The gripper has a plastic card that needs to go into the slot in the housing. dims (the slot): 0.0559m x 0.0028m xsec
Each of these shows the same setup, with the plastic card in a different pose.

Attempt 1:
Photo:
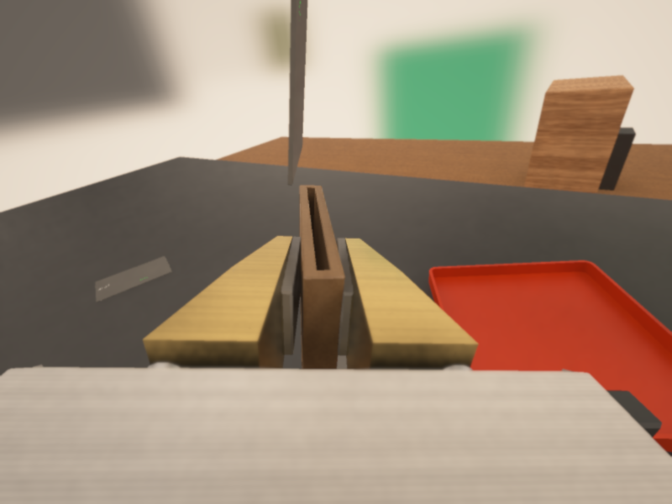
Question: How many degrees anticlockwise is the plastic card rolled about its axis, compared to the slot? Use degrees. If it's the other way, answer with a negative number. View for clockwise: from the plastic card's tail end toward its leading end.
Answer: -3

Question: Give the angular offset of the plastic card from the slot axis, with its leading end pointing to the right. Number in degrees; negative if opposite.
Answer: -2

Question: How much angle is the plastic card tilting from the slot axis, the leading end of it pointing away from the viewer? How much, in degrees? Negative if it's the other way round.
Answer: -2
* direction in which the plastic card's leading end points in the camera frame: [-0.09, 0.89, 0.45]

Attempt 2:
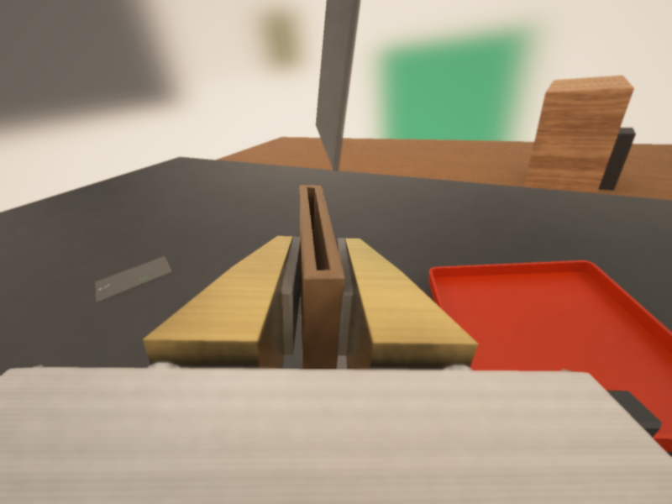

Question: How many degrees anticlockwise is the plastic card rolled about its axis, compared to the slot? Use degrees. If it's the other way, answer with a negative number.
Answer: -1

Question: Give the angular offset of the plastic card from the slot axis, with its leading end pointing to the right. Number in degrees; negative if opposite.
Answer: -4

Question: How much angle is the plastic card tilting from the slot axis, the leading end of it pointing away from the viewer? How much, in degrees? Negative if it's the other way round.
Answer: -1
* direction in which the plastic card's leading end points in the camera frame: [-0.13, 0.87, 0.47]

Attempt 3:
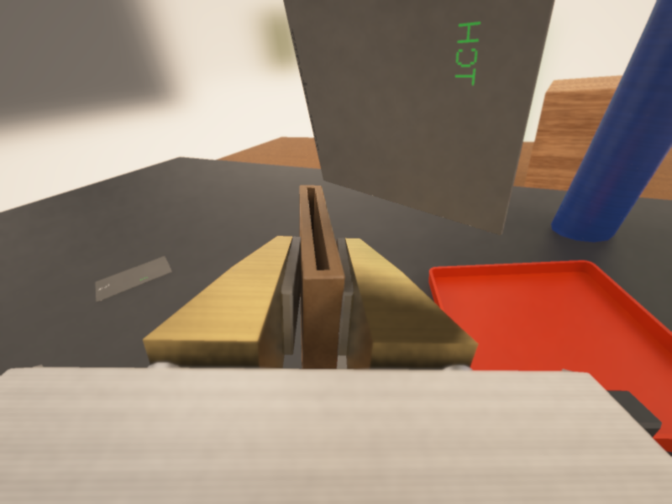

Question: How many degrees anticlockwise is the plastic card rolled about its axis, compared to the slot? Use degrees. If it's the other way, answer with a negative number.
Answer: 38

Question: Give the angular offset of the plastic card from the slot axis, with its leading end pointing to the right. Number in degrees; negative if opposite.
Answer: 12

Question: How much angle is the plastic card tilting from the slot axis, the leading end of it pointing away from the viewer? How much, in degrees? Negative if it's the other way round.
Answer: 13
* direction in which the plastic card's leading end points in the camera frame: [0.18, 0.75, 0.64]

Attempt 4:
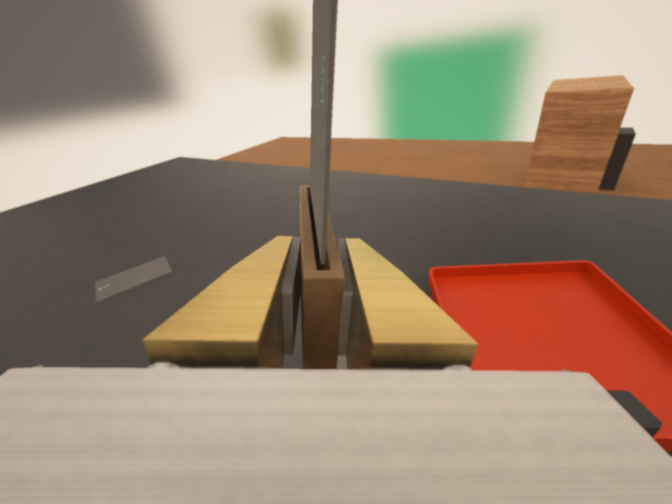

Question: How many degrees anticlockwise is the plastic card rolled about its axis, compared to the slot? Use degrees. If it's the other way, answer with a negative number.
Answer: 0

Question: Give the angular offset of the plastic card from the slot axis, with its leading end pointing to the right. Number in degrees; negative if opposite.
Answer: 0

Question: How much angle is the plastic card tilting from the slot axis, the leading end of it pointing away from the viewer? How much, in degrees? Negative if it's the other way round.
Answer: 0
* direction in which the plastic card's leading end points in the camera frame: [-0.06, 0.87, 0.48]

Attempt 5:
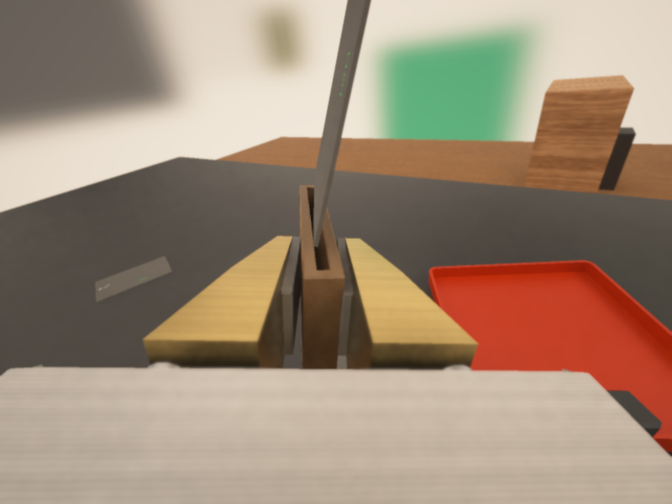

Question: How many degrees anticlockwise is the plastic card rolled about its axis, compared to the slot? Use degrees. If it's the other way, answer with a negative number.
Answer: -3

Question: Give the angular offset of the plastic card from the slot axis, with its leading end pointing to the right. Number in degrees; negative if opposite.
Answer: -9

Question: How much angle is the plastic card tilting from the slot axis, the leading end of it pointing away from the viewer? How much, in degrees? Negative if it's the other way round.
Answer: 0
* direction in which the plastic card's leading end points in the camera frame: [-0.22, 0.86, 0.46]

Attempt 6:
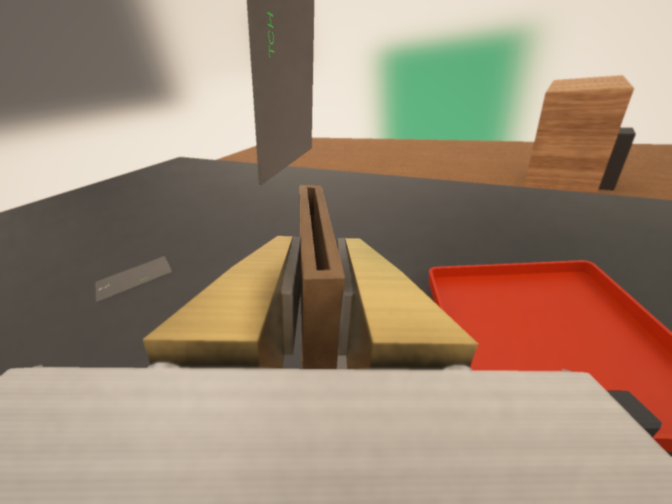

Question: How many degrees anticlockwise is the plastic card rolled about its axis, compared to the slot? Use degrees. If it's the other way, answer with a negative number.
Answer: -16

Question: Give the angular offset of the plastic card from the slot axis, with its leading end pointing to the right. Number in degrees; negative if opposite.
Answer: 0

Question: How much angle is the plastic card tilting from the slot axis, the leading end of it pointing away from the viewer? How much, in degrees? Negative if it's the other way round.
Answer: 0
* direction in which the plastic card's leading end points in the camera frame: [-0.06, 0.87, 0.48]

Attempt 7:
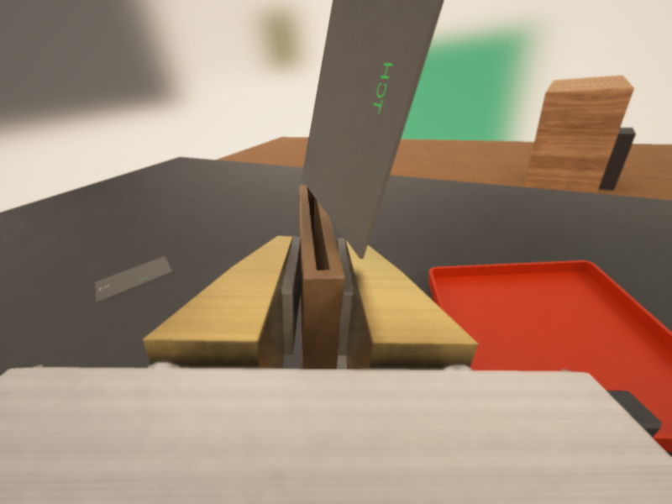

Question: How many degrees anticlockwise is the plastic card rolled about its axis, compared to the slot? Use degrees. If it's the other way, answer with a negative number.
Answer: 13

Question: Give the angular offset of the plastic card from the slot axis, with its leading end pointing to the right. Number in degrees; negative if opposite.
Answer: -10

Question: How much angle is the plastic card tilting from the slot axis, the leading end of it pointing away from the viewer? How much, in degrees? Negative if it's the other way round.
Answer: 0
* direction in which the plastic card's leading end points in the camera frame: [-0.22, 0.86, 0.46]

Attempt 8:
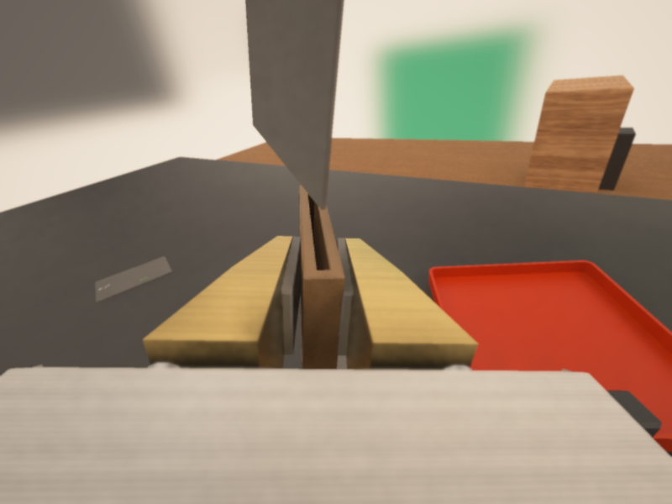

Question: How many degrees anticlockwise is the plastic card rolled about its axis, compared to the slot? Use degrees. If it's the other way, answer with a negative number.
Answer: 18

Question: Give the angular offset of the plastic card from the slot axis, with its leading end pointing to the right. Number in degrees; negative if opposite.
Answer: -2

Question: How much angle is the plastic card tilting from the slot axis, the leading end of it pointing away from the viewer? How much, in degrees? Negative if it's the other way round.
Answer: 7
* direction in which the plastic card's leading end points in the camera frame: [-0.10, 0.81, 0.58]
